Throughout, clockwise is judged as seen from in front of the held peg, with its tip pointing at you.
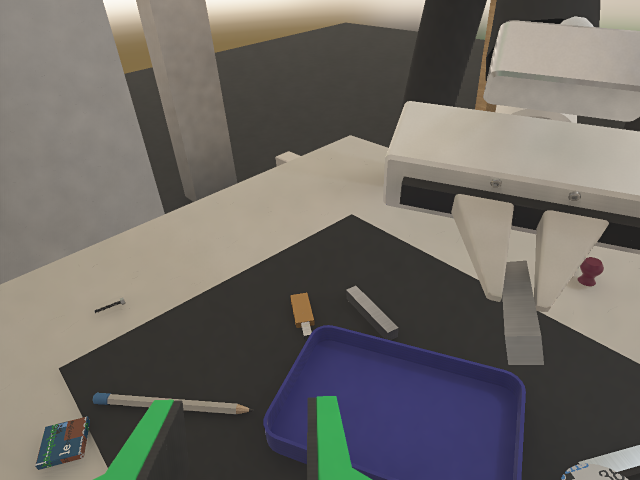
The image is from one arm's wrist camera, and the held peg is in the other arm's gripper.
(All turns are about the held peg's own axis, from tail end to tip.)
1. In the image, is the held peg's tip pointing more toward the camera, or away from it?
toward
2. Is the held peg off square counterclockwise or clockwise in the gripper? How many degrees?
counterclockwise, 20°
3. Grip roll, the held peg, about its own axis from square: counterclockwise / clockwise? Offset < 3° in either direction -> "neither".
counterclockwise
